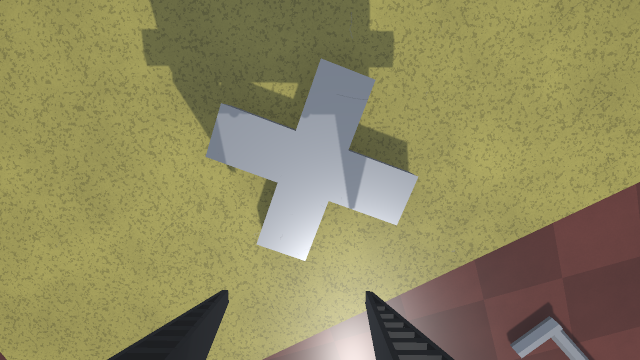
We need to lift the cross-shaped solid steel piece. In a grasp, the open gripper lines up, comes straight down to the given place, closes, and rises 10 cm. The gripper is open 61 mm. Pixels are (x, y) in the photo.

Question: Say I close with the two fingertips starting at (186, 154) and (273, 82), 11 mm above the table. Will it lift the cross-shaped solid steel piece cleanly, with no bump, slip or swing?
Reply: No.
